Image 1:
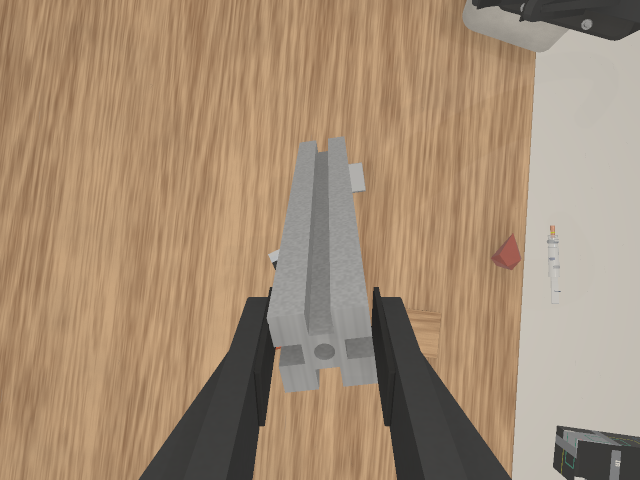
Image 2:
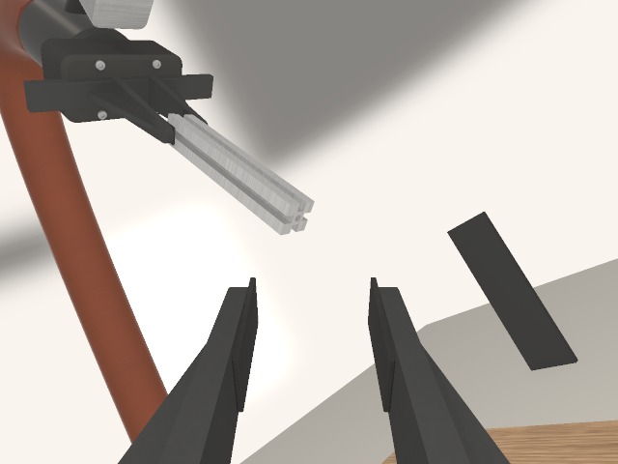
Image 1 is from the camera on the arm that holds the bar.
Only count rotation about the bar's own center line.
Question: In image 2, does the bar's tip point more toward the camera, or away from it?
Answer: Toward
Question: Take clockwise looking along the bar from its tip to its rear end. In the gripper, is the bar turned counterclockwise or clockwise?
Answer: Clockwise
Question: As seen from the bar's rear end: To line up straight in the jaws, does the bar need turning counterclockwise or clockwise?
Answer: Clockwise
